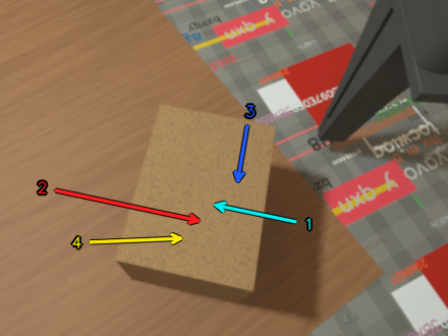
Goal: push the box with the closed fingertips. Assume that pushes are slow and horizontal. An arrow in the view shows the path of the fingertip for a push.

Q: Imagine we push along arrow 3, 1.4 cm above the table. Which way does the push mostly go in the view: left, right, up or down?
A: down

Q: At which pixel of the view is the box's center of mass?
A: (199, 207)

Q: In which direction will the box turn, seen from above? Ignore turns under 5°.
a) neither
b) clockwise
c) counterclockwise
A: b
